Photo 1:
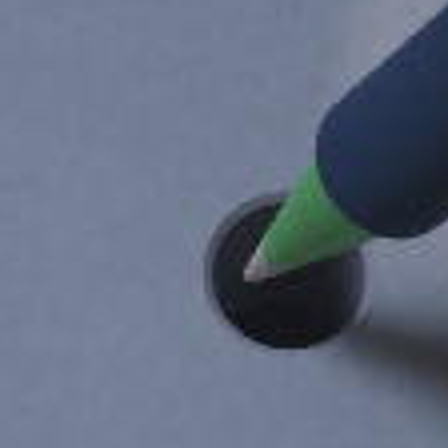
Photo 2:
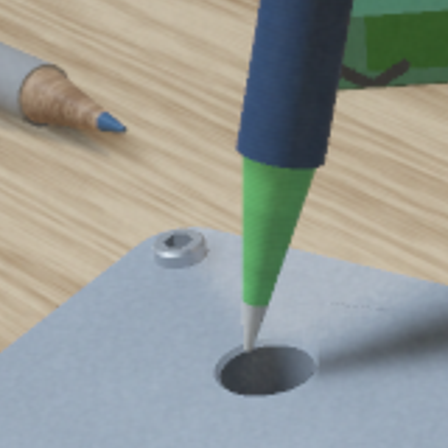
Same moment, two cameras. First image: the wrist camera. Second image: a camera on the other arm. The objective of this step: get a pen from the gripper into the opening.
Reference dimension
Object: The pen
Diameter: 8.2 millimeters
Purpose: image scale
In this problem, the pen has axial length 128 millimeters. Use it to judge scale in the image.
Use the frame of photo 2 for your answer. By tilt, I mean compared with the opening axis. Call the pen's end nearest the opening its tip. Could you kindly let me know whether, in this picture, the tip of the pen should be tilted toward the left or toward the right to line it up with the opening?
The tip should be tilted toward the right.
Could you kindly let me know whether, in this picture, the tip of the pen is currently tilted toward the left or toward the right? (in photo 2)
The tip is tilted toward the left.
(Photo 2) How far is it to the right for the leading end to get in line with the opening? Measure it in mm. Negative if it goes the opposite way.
2
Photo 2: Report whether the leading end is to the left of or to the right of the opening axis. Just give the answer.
Left
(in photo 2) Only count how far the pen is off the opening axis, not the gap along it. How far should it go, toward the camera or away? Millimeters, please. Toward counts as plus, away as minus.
-2 mm
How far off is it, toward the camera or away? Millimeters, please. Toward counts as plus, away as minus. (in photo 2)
+2 mm
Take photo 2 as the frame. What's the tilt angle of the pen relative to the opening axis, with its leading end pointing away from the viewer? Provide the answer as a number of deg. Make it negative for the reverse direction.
-11
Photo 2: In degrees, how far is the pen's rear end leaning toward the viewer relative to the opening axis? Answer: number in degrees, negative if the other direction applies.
-11
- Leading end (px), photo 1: (250, 275)
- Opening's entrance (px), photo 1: (289, 272)
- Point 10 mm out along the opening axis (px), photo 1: (295, 217)
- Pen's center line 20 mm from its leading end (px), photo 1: (398, 155)
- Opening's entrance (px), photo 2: (266, 366)
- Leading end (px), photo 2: (247, 350)
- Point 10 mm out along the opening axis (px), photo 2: (252, 275)
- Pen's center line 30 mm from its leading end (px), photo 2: (301, 33)
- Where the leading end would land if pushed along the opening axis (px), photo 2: (252, 381)
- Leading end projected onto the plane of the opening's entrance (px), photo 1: (249, 293)
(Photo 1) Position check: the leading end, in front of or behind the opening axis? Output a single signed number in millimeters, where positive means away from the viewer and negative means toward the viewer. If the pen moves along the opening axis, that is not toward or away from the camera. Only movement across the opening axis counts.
-1
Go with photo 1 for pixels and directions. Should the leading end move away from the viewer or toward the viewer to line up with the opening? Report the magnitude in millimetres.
Away, 1 mm
